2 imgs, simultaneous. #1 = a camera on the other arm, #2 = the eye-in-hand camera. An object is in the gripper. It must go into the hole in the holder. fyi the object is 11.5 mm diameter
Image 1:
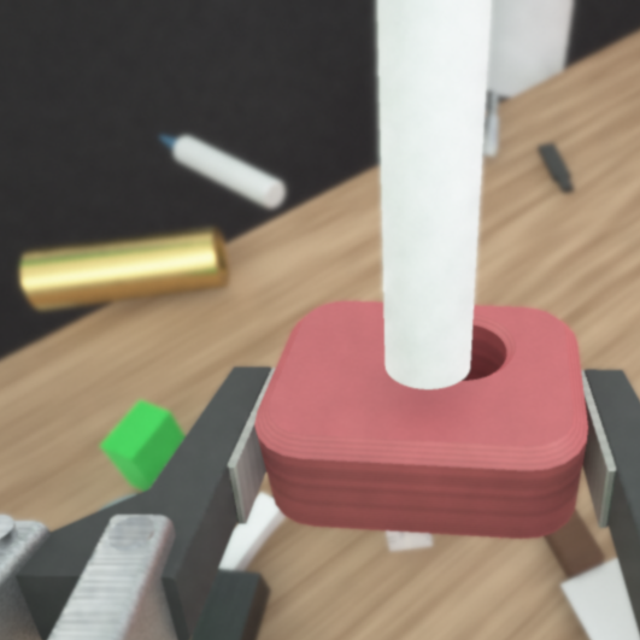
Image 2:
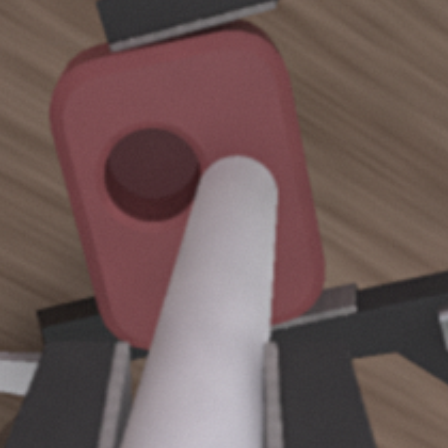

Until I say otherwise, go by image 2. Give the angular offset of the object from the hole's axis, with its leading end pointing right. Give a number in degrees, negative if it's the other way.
5.8
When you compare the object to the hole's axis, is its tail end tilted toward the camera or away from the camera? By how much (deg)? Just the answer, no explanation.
Toward, 1.1°
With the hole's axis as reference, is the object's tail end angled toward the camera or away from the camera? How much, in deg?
Toward, 1.1°
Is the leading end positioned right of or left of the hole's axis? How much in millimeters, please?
Right, 12.2 mm
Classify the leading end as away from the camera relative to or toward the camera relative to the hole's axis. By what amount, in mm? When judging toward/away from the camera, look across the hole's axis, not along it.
Away, 2.1 mm
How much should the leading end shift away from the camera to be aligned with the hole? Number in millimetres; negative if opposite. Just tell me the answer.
-2.1
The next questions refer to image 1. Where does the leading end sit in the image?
(427, 364)
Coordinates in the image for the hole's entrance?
(460, 344)
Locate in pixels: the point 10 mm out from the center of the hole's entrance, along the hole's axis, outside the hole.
(460, 290)
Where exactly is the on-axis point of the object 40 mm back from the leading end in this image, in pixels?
(433, 45)
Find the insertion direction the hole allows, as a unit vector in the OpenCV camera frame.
[0.01, 0.79, 0.62]
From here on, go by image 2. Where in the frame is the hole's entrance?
(152, 178)
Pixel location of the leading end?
(237, 195)
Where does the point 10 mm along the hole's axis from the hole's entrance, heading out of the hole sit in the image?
(151, 196)
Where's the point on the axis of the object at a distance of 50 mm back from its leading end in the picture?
(216, 317)
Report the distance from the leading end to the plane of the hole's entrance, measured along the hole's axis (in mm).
5.6 mm
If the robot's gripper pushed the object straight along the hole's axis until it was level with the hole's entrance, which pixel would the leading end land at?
(235, 184)
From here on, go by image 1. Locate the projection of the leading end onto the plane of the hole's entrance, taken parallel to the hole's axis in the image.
(428, 395)
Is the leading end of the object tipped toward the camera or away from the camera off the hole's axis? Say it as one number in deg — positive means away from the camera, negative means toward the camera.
-5.4
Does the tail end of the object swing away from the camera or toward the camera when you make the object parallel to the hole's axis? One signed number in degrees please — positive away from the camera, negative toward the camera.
-5.4
